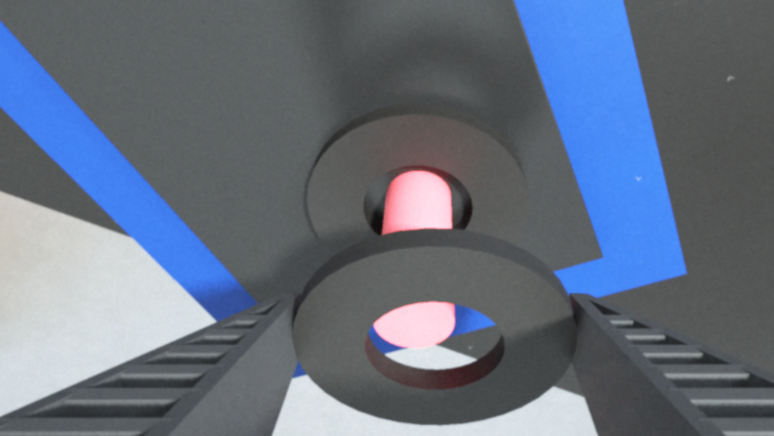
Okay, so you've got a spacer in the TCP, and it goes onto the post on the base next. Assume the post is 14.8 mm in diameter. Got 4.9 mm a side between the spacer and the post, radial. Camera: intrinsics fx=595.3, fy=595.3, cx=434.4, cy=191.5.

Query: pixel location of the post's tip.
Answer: (413, 322)
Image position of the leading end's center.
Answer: (434, 328)
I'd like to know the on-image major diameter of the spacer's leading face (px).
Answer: 274
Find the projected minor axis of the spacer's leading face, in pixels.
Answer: 178
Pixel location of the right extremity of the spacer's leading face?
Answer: (570, 331)
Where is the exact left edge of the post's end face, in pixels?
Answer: (373, 321)
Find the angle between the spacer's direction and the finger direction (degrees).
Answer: 26
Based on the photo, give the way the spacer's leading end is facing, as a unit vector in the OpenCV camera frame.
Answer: [0.01, -0.62, 0.78]
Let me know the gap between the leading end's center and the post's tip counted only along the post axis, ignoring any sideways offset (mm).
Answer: 1
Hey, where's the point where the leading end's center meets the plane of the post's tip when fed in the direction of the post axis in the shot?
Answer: (434, 323)
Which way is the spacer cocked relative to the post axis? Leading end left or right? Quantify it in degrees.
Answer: 0°
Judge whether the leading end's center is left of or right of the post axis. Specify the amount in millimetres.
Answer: 4 mm right
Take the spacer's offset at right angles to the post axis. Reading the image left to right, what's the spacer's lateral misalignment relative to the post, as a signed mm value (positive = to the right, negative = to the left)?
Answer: +4 mm
